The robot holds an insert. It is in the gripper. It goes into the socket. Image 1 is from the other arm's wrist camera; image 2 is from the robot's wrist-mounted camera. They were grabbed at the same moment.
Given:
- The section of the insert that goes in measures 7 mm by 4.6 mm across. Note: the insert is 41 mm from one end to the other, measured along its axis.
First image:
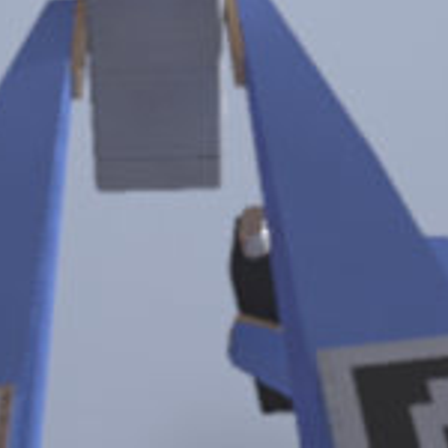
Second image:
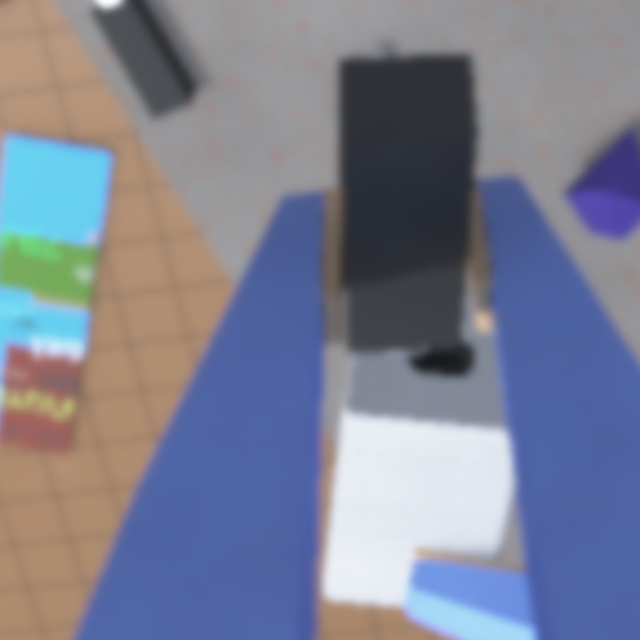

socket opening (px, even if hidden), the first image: (163, 142)
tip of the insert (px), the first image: (252, 220)
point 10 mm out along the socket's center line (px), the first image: (165, 192)
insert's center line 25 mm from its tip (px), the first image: (274, 320)
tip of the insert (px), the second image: (402, 334)
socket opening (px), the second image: (441, 355)
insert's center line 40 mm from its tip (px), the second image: (406, 106)
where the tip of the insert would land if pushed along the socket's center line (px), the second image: (385, 457)
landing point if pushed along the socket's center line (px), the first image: (252, 118)

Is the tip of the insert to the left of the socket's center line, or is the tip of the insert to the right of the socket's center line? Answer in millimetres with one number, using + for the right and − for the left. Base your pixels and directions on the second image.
-5

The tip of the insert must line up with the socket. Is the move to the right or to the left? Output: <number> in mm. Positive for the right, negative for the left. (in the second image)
5

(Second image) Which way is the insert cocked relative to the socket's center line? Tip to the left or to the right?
right

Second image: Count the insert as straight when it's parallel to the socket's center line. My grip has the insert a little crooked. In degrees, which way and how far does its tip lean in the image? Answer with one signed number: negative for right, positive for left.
-3.2°

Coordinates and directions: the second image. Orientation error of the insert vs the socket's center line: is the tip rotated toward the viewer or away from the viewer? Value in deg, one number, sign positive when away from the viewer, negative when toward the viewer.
9.7

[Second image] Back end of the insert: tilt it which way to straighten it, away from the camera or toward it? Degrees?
Away from the camera, 9.7°

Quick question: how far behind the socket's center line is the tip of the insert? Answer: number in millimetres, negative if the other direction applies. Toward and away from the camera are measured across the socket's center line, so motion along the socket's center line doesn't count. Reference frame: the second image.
-15

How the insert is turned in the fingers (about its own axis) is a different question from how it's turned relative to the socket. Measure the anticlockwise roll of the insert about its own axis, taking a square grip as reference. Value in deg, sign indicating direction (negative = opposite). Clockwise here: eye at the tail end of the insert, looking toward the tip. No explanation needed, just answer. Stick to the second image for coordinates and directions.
-0.8

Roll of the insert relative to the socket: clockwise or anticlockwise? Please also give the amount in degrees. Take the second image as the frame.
anticlockwise, 7.8 degrees

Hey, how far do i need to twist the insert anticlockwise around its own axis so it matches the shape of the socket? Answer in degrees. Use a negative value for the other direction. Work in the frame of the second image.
-7.8

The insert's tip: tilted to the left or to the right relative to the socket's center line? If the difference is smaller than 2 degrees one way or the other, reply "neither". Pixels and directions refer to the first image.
left

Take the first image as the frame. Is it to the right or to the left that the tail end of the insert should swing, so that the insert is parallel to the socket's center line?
left
